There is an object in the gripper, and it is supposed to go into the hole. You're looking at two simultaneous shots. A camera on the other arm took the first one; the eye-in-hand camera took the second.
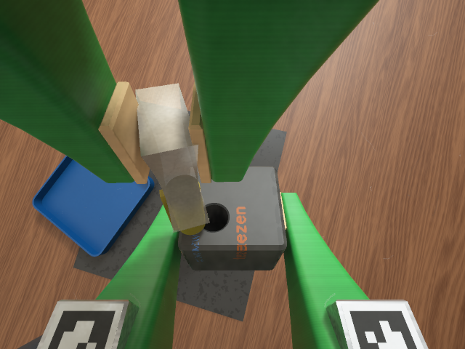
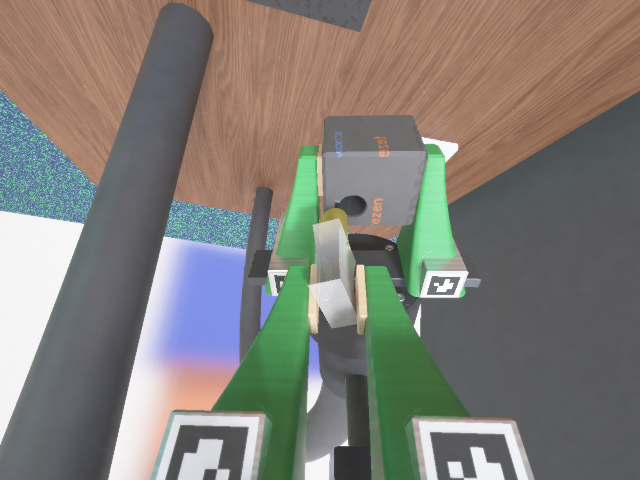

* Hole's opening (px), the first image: (213, 217)
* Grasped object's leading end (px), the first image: (192, 222)
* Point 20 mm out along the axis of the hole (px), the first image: (208, 185)
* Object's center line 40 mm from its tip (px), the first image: (165, 121)
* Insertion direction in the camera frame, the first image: [0.00, 0.58, 0.82]
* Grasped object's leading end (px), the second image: (335, 217)
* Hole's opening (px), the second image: (352, 206)
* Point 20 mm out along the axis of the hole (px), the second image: (355, 245)
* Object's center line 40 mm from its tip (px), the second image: (335, 300)
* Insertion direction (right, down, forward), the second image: [0.03, -0.72, 0.69]
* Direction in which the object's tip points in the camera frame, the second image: [0.03, -0.65, 0.76]
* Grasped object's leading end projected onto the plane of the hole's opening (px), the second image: (335, 213)
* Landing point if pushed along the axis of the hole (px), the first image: (193, 225)
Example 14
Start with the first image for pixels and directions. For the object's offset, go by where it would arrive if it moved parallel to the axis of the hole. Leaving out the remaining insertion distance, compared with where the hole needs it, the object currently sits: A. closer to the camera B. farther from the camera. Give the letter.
A
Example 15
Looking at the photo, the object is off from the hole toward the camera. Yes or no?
Yes
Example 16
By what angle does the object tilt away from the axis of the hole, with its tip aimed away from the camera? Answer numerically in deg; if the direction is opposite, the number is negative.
-5
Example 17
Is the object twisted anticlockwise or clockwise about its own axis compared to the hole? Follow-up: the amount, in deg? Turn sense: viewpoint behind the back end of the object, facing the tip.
Anticlockwise, 18°
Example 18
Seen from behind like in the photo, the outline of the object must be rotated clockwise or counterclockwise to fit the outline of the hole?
clockwise
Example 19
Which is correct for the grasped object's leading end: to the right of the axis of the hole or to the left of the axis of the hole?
Left
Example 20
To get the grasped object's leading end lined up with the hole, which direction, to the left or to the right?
Right
